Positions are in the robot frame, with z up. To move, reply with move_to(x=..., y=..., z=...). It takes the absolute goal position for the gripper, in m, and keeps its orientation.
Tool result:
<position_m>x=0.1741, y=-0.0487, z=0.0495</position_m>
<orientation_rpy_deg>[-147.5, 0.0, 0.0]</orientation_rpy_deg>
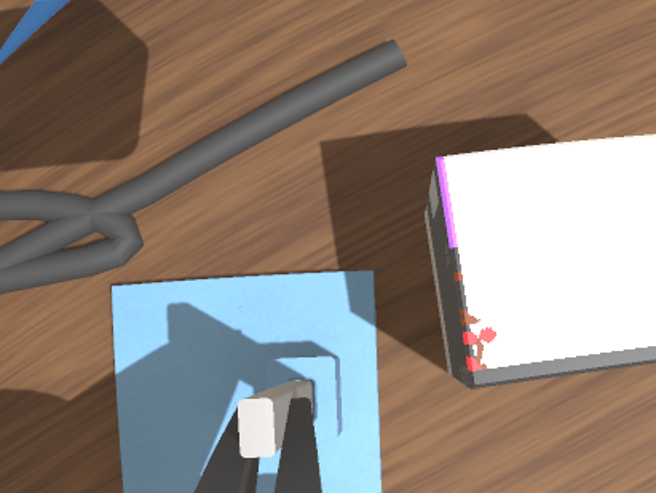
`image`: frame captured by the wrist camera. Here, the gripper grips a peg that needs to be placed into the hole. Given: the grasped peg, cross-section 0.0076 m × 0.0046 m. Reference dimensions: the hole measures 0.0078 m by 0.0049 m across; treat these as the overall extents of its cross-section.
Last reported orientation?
[-147.5, 0.0, 0.0]
